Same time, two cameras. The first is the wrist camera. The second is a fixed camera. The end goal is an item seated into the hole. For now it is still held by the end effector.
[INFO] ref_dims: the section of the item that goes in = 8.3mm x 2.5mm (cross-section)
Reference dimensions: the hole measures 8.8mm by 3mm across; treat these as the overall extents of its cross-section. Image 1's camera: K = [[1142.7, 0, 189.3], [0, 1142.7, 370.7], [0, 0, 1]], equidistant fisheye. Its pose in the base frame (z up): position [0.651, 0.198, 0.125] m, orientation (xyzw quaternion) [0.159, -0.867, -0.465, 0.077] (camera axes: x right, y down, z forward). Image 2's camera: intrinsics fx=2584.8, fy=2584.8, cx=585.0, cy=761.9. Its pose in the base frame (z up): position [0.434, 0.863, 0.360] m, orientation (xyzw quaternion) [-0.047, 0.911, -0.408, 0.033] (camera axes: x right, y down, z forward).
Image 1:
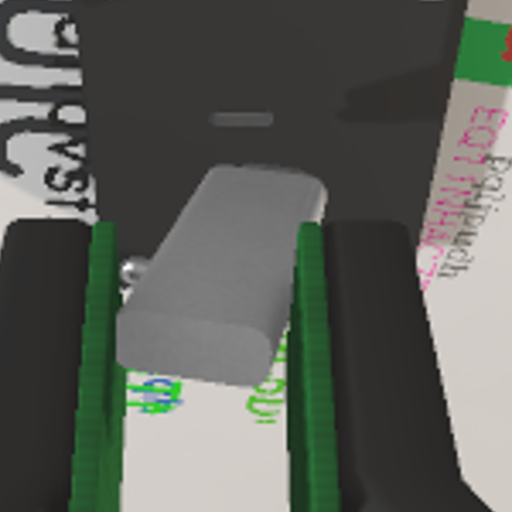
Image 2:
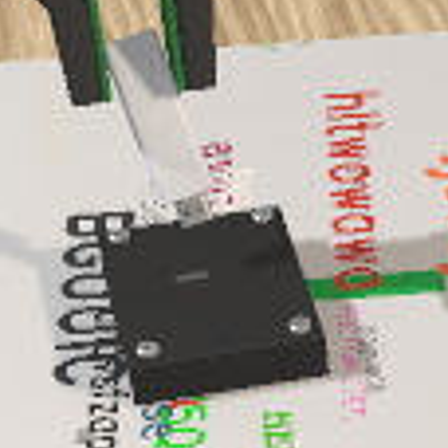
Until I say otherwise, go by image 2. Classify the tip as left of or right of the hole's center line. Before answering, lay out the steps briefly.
Tip at (198, 223), hole at (191, 276)
Gap along the axis ≈ 13.3 mm
Pushed straight in, it lands at (205, 268)
Its miss has a component of 14.0 px right
Scale that way ≈ 3.89 px/mm
Offset = 14.0 / 3.89 = 3.6 mm
Answer: Right

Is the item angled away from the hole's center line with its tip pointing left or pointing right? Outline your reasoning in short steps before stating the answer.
Tip at (198, 223)
30 mm back along its center line: (155, 109)
If it were straight, that would be at (184, 116)
The difference has a component of 27.8 px left
At about 4.02 px/mm, that's 27.8 / 4.02 = 6.9 mm
Its back end leans asin(6.9 / 30) = 13° that way, so its tip points right
Answer: Right

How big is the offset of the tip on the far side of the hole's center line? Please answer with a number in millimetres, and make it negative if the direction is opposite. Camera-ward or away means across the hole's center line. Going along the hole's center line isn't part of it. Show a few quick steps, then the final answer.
Image 2: tip at (198, 223), hole at (191, 276)
Image 1: tip at (274, 174), hole at (241, 118)
Let g be the gap along the axis, d the offset away from image 2's camera, and s the offset to the right in image 2
s ≈ 3.6 mm
In image 2 it looks 13.1 mm out along the axis: 0.86 g + 0.51 d = 13.1
In image 1 it looks 7.1 mm out along the axis: 0.69 g - 0.72 d + 0.08 s = 7.1
Solving: g = 13.3 mm, d = 3.3 mm
Answer: 3.3

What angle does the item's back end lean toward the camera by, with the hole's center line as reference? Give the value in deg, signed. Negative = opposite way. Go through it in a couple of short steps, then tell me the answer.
If it were straight, the item would be seen about 61° from end-on
It's seen about 88° from end-on
Its back end leans 88 - 61 = 27° away from the camera, so its tip points toward the camera
Answer: -27
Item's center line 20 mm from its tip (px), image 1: (246, 231)
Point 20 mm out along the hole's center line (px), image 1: (244, 229)
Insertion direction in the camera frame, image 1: [0.01, -0.83, 0.55]
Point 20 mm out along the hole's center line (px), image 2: (182, 207)
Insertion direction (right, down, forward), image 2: [0.02, 0.75, 0.67]
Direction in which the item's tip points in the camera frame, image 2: [0.33, 0.90, 0.28]
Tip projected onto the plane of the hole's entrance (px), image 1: (270, 103)
